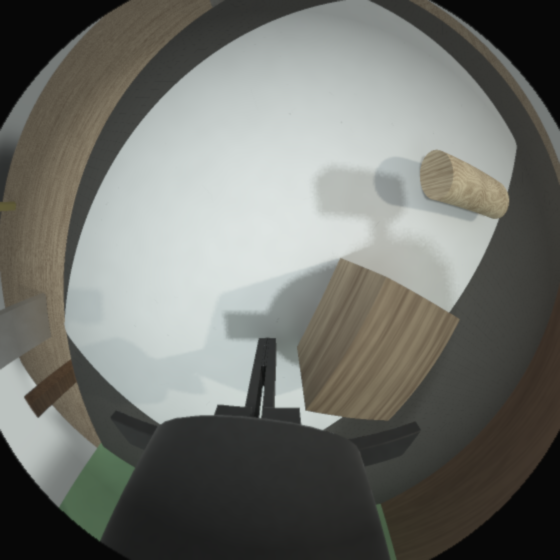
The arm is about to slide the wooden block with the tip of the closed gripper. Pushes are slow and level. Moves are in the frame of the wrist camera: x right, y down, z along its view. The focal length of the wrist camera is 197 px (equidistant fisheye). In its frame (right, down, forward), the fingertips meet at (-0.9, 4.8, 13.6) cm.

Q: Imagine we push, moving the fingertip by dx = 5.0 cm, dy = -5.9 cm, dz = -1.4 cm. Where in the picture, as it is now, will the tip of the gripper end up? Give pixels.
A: (344, 263)

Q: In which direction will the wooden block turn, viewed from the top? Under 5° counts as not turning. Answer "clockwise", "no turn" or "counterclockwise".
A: clockwise
